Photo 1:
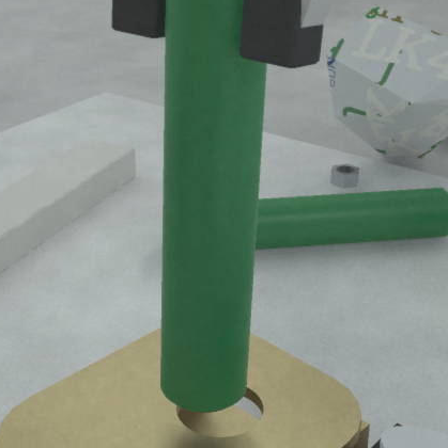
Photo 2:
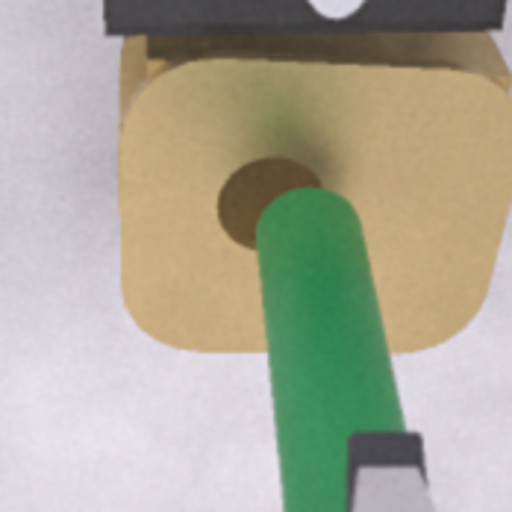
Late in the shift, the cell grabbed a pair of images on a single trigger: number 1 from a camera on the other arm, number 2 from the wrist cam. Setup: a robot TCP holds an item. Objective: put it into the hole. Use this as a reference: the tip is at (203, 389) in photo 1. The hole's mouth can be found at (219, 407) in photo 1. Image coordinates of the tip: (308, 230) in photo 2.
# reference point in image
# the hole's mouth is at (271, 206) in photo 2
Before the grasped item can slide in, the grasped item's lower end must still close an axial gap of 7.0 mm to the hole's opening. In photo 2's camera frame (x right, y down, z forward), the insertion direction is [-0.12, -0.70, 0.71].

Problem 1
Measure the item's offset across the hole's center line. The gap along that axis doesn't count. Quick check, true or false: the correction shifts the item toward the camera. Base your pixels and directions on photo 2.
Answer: True
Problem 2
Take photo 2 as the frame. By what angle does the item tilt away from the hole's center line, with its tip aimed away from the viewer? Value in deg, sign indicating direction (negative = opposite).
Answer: 2
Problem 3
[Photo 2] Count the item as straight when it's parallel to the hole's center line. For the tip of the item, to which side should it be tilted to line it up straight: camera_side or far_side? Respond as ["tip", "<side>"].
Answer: ["tip", "camera_side"]
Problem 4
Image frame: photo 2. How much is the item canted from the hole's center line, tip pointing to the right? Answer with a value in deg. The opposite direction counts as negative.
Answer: 2
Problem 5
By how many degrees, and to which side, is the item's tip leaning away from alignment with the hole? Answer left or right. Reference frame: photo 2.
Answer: 2 degrees, right
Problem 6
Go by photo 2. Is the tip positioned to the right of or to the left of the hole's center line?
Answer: right
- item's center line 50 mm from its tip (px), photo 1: (213, 134)
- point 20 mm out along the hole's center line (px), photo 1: (219, 319)
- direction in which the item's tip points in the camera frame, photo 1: [-0.03, 0.91, 0.41]
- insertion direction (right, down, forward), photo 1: [0.01, 0.91, 0.42]
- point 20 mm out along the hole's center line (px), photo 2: (286, 283)
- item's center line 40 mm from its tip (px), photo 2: (335, 403)
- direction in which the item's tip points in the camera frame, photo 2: [-0.08, -0.69, 0.72]
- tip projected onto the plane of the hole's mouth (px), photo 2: (302, 204)
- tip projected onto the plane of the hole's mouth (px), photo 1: (203, 420)
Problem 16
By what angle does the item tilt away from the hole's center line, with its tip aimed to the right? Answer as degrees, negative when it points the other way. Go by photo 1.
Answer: -2
